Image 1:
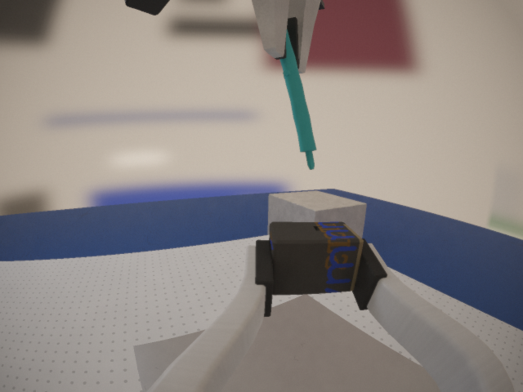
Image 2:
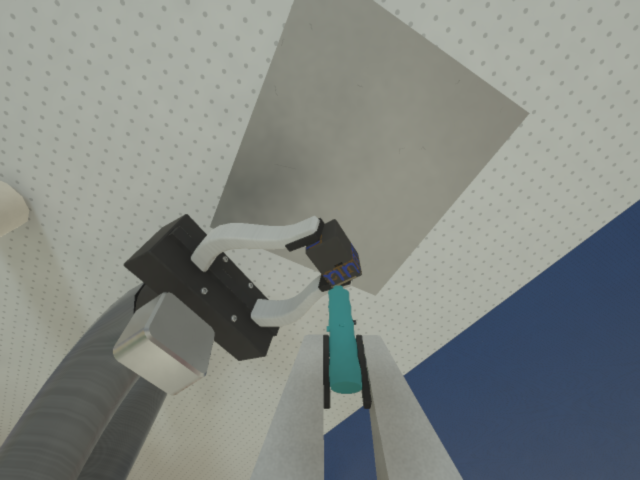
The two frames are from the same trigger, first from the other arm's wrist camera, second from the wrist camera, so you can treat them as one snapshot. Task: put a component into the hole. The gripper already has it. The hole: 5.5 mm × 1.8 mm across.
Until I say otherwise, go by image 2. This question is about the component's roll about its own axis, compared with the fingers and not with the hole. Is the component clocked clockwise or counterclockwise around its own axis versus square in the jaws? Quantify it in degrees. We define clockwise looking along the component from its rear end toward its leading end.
Hard to tell from this view: somewhere between 11° clockwise and 18° counterclockwise. A closer look or another angle would help.
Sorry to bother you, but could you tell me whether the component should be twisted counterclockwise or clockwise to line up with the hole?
Counterclockwise
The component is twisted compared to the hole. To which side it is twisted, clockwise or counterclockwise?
Clockwise
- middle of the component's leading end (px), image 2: (338, 286)
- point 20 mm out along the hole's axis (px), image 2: (340, 286)
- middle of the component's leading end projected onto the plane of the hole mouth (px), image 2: (336, 260)
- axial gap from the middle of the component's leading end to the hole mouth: 23.5 mm
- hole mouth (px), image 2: (338, 264)
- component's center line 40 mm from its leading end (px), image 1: (291, 72)
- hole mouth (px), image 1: (316, 228)
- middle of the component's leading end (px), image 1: (312, 169)
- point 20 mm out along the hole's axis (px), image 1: (320, 178)
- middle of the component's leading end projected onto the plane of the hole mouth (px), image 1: (308, 228)
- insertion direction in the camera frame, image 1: [-0.01, 0.97, 0.22]
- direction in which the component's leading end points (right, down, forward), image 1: [0.18, 0.98, 0.12]
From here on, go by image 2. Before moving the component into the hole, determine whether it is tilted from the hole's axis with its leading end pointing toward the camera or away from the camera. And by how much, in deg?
away, 13°
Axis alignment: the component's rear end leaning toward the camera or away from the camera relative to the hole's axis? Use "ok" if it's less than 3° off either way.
toward
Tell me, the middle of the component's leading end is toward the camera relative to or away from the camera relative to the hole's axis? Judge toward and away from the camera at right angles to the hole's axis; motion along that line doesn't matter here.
toward
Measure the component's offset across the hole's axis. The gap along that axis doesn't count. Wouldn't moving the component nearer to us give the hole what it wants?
No
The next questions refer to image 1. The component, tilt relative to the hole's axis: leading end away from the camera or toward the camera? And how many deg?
toward, 3°
